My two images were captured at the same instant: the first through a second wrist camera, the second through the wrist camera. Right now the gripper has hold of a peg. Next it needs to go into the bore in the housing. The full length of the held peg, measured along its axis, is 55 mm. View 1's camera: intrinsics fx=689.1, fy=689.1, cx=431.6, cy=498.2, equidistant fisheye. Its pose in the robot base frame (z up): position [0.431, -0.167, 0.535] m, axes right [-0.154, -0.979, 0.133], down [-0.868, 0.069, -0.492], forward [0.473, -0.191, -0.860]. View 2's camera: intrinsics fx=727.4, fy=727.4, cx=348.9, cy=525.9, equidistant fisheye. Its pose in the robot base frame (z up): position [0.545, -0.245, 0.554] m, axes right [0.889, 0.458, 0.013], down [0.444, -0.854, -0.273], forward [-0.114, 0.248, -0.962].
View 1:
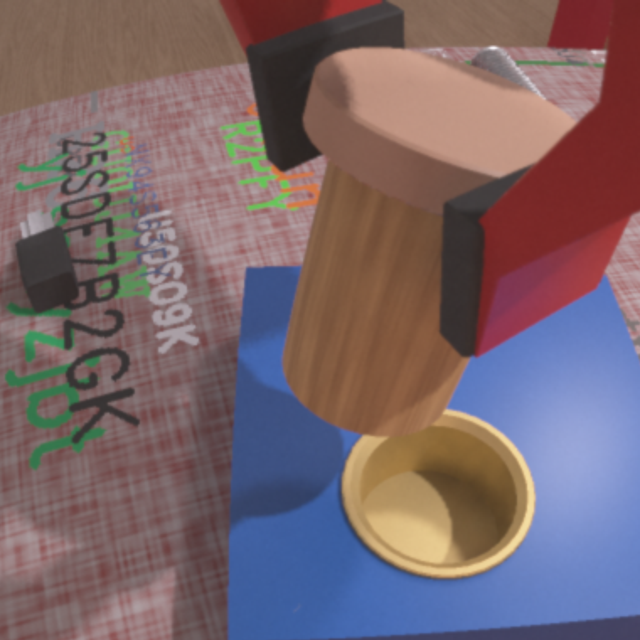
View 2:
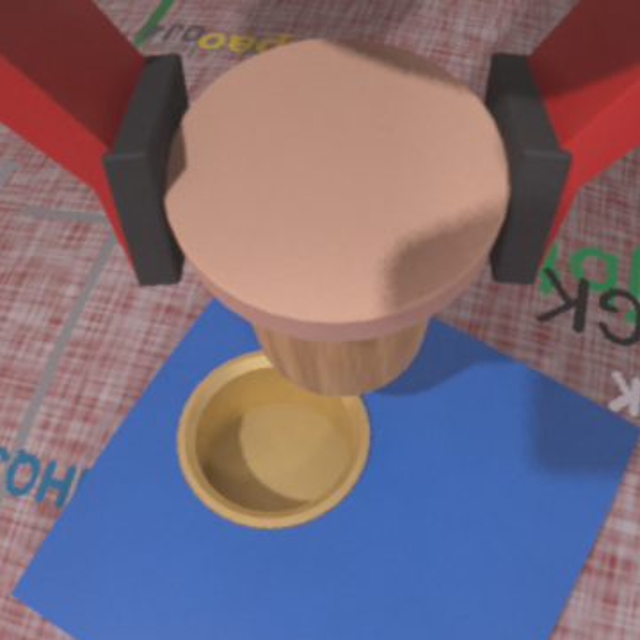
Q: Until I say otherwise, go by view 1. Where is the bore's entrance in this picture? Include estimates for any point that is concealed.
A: x=440, y=485

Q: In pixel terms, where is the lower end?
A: x=365, y=377

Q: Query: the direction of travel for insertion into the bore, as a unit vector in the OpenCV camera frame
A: [-0.13, 0.49, 0.86]

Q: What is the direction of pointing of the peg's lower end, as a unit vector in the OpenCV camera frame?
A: [-0.30, 0.57, 0.77]

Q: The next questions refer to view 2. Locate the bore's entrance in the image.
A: x=272, y=432

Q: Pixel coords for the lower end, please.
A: x=340, y=318

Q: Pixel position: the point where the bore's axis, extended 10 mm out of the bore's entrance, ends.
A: x=268, y=413

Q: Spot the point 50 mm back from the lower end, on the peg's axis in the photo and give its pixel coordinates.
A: x=336, y=181

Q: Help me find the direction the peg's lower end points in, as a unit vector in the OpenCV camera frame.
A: [0.00, 0.07, 1.00]

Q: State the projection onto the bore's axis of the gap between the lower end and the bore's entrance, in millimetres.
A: 28.0 mm

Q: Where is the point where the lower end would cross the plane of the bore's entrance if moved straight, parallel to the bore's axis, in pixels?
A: x=340, y=385

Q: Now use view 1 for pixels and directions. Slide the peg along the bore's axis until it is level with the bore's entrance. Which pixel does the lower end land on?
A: x=358, y=460

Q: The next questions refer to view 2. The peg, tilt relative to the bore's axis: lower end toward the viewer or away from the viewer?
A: away

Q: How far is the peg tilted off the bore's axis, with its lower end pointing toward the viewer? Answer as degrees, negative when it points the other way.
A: -12

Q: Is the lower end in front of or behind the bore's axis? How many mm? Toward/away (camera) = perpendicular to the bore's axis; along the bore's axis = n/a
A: behind, 9.8 mm

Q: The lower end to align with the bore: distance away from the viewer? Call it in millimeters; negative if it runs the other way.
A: -9.8

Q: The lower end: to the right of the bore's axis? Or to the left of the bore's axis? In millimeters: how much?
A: right, 15.9 mm

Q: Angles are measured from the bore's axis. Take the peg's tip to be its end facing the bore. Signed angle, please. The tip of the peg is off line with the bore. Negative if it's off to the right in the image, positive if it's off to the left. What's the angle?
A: -2°

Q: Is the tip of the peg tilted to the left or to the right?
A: The tip is tilted to the right.

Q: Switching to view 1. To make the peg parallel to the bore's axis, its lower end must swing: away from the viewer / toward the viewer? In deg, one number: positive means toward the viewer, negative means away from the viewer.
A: -8

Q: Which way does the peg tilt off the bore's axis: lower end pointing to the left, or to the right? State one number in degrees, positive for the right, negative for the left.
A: -9

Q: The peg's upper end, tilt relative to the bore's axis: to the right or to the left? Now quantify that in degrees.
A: right, 9°
